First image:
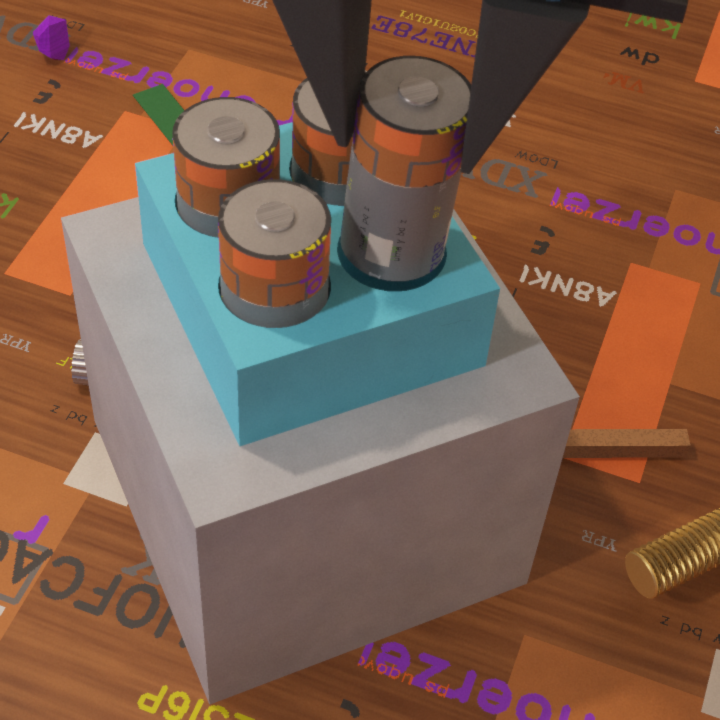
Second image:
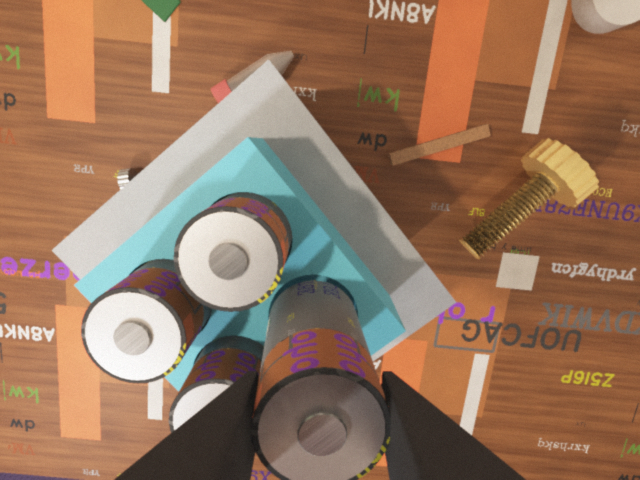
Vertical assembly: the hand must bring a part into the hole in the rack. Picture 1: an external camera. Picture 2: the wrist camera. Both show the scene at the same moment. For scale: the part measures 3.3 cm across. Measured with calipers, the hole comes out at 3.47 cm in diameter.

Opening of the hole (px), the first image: [392, 250]
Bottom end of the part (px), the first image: [392, 242]
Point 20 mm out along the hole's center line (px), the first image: [396, 205]
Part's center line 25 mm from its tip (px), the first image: [402, 185]
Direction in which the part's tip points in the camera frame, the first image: [-0.10, 0.61, 0.79]
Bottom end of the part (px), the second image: [313, 321]
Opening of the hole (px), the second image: [313, 317]
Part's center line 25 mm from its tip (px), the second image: [315, 354]
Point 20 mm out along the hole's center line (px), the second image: [312, 341]
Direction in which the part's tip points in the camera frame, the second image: [-0.05, -0.23, 0.97]
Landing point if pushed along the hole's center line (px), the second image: [313, 317]
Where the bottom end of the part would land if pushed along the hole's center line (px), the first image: [391, 250]
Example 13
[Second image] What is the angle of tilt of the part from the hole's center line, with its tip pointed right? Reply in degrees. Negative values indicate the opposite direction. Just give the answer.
-3
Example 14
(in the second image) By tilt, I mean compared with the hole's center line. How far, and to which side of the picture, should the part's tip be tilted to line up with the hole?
3° to the right
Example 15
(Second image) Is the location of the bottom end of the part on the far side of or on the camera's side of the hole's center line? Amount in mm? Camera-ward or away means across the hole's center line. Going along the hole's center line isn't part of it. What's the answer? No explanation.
0 mm
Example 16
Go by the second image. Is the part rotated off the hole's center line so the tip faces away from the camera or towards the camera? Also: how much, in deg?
0°
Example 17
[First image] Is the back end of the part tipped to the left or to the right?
right
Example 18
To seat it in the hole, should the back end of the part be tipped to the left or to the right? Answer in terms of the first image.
left
